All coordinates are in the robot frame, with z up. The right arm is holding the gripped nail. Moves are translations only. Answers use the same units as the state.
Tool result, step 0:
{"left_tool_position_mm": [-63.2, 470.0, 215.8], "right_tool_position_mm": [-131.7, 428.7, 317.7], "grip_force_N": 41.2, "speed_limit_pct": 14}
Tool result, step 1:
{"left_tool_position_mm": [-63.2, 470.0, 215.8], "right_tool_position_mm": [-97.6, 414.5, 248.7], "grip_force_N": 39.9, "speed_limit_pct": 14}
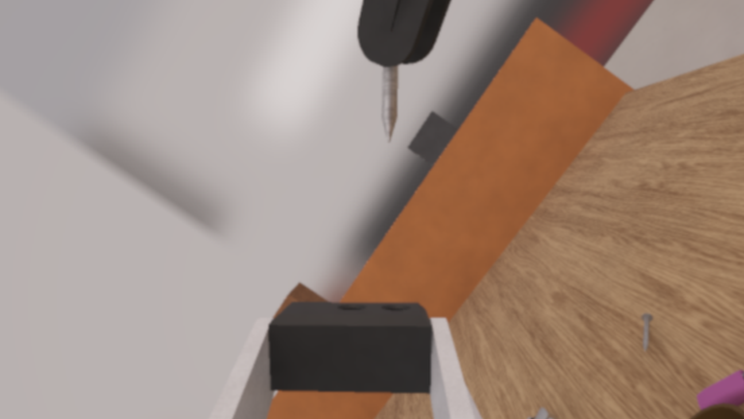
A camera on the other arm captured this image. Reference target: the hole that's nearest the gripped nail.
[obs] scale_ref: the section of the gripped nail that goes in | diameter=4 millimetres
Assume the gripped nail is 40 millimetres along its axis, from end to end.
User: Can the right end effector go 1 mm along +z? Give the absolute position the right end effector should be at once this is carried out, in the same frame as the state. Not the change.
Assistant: [-97.6, 414.5, 249.7]
